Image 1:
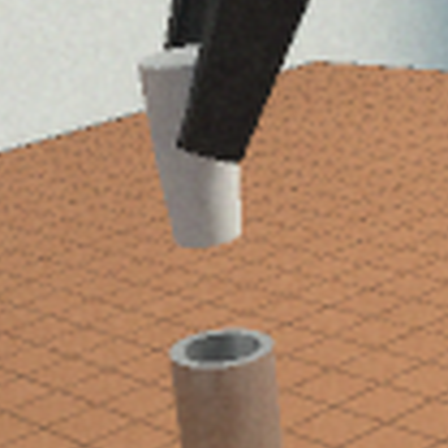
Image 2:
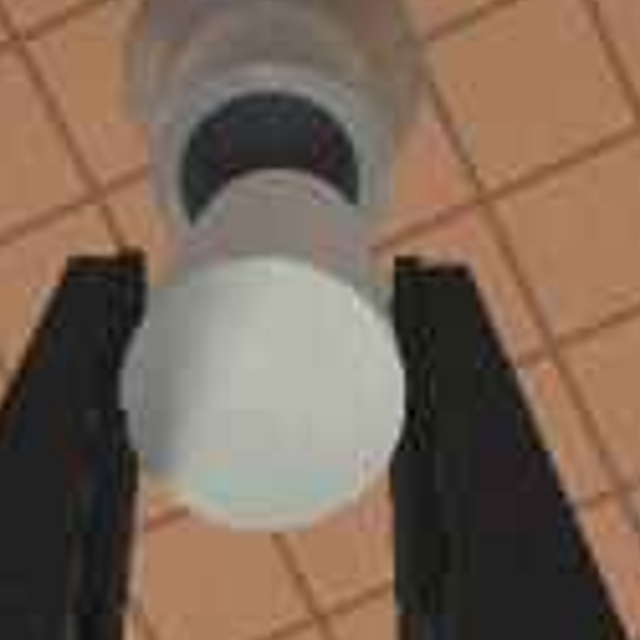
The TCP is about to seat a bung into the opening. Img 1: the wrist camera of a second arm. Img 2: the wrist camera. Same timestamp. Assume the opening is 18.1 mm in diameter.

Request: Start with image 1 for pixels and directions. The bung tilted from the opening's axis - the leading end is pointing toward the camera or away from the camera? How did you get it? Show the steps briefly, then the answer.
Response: If it were straight, the bung would be seen about 74° from end-on
It's seen about 72° from end-on
Its tail end leans 74 - 72 = 2° toward the camera, so its leading end points away from the camera
So: Away

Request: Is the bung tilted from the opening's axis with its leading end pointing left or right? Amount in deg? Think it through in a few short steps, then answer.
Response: Leading end at (208, 235)
30 mm back along its center line: (188, 97)
If it were straight, that would be at (193, 96)
The difference has a component of 5.4 px left
At about 4.76 px/mm, that's 5.4 / 4.76 = 1.1 mm
Its tail end leans asin(1.1 / 30) = 2° that way, so its leading end points right
So: Right, 2°

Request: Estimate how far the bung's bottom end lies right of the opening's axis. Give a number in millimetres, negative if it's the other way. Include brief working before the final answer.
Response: Leading end at (208, 235), opening at (221, 347)
Gap along the axis ≈ 25.8 mm
Pushed straight in, it lands at (219, 346)
Its miss has a component of 0.9 px left
Scale that way ≈ 4.4 px/mm
Offset = 0.9 / 4.4 = 0.2 mm
So: -0.2
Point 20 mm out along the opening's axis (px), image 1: (211, 262)
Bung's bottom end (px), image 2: (279, 254)
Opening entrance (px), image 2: (269, 179)
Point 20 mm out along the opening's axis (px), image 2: (267, 235)
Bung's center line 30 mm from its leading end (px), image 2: (267, 357)
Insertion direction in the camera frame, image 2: [0.03, -0.26, 0.97]
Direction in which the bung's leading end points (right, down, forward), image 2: [0.05, -0.22, 0.97]
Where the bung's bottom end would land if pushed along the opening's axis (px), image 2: (279, 180)
